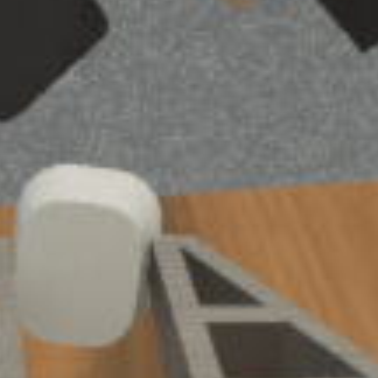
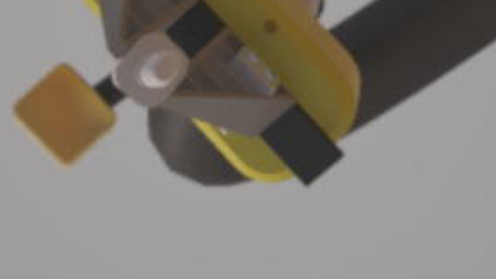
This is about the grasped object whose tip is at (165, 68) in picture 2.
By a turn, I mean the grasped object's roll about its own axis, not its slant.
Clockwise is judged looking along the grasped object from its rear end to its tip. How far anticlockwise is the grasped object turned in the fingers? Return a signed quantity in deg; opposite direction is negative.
-8

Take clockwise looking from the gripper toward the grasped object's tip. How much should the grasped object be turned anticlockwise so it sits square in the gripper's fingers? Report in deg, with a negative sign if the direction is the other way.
+8

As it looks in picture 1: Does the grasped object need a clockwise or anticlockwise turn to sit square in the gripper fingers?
anticlockwise
